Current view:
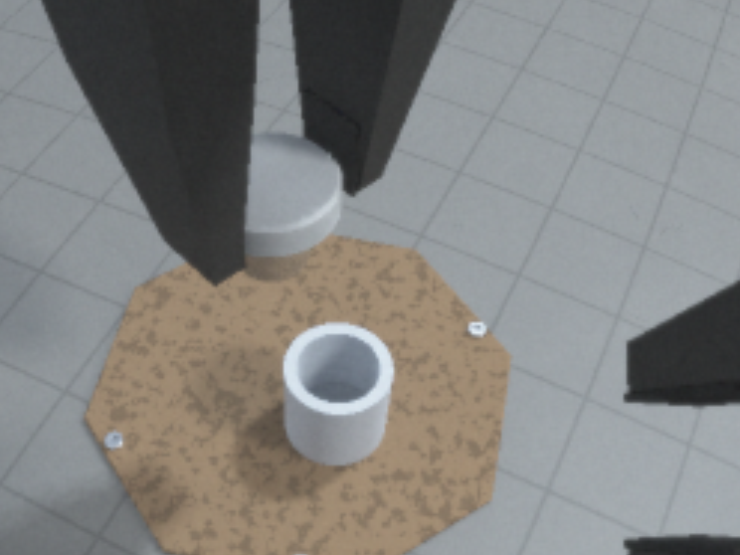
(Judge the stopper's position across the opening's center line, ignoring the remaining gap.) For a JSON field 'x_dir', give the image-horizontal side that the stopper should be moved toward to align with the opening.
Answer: right
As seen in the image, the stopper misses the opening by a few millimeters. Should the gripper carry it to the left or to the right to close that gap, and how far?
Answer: To the right, 16.2 mm
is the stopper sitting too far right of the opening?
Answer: no
